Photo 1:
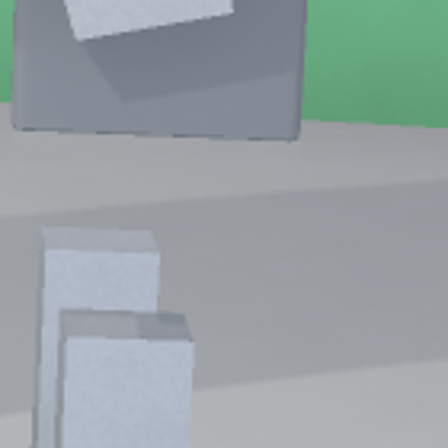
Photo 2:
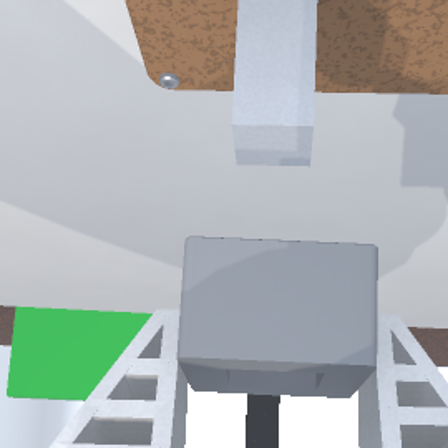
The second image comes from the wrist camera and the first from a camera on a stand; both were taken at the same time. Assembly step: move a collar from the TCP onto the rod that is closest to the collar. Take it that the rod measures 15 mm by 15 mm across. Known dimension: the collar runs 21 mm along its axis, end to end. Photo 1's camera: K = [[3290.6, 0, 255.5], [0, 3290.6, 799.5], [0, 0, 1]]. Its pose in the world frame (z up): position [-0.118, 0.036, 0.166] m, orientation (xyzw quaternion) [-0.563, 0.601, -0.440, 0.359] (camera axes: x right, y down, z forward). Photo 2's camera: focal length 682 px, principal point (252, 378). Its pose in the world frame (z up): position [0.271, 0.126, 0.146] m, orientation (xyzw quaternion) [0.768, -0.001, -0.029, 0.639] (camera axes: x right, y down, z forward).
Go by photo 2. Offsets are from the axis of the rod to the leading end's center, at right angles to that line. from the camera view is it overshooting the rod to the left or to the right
to the right
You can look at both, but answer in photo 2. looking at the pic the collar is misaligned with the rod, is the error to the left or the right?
to the right
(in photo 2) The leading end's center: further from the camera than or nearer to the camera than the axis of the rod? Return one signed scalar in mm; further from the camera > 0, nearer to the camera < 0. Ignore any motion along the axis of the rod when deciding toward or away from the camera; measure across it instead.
2
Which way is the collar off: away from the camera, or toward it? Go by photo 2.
away
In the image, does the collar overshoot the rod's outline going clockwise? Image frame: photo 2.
Yes.
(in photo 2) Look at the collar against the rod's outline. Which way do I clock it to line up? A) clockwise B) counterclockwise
B
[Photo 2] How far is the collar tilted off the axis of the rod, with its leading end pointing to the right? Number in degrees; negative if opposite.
0
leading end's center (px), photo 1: (151, 112)
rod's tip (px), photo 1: (126, 324)
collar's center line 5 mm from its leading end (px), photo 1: (152, 68)
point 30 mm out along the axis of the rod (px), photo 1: (139, 69)
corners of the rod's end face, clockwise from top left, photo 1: (59, 308), (183, 313), (194, 341), (66, 336)
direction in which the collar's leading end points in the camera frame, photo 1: [-0.05, 0.93, 0.36]
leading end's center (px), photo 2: (278, 273)
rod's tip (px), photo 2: (272, 146)
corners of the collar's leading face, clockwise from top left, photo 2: (183, 235), (379, 243), (351, 302), (198, 295)
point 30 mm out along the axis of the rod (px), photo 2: (266, 295)
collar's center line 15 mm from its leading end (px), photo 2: (274, 350)
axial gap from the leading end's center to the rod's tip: 25 mm
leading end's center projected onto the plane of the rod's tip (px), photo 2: (282, 151)
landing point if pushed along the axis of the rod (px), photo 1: (140, 321)
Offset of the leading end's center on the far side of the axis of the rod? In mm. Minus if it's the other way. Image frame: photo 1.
2
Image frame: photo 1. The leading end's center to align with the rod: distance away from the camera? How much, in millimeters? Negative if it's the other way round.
-2
